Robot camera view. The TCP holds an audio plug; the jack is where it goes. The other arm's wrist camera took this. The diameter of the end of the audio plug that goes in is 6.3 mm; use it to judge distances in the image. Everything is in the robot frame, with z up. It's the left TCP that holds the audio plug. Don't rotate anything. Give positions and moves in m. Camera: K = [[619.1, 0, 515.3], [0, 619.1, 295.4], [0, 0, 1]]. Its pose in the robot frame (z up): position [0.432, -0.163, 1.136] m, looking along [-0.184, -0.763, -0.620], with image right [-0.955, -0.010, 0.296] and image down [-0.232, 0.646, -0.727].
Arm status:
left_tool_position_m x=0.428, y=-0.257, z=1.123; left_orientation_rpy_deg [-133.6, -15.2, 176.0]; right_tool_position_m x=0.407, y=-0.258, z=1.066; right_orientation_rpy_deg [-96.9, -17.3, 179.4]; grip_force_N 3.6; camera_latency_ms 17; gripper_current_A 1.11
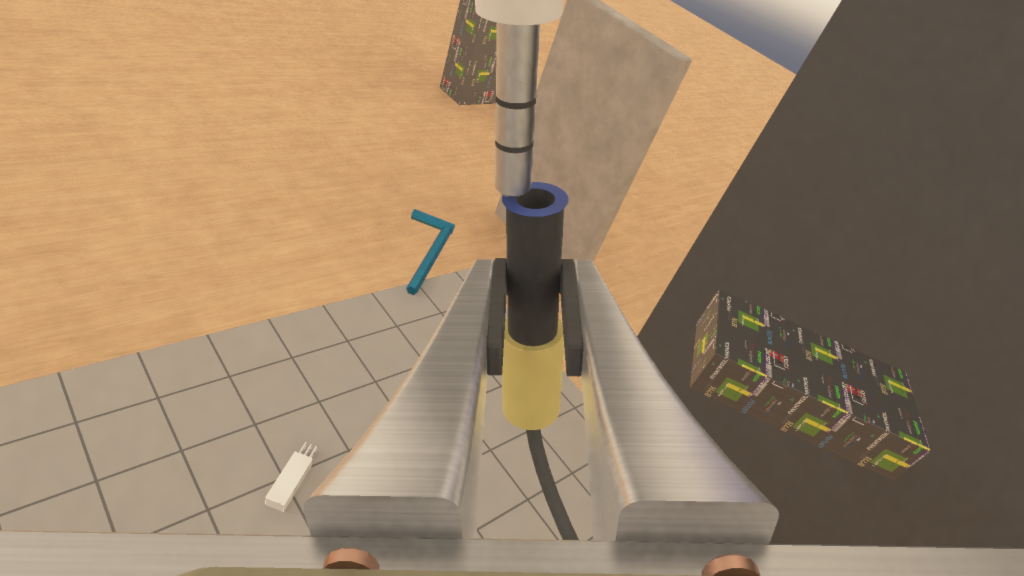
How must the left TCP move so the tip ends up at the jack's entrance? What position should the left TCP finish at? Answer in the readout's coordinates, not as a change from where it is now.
x=0.424, y=-0.256, z=1.123

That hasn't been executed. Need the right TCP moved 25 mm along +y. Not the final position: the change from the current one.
x=0.000, y=0.025, z=0.000

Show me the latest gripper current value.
1.11 A
